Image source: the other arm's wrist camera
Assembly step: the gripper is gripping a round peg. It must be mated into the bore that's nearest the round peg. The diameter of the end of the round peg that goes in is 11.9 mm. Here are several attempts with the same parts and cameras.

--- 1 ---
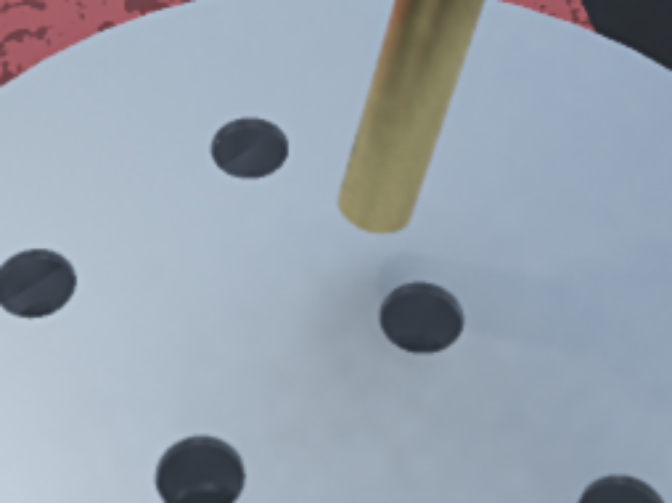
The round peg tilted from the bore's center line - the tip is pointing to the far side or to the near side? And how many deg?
13° to the near side
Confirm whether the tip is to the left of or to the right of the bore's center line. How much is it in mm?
9.4 mm left
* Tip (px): (372,214)

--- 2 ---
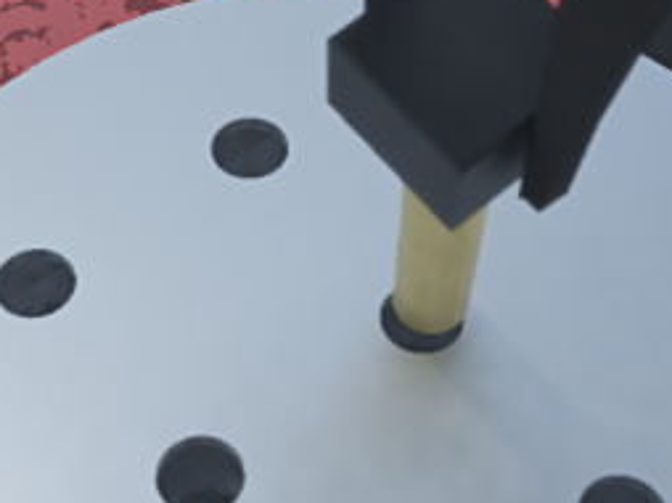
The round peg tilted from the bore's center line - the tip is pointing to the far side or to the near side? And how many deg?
11° to the far side
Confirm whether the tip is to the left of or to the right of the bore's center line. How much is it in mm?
1.0 mm right
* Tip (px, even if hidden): (429,302)
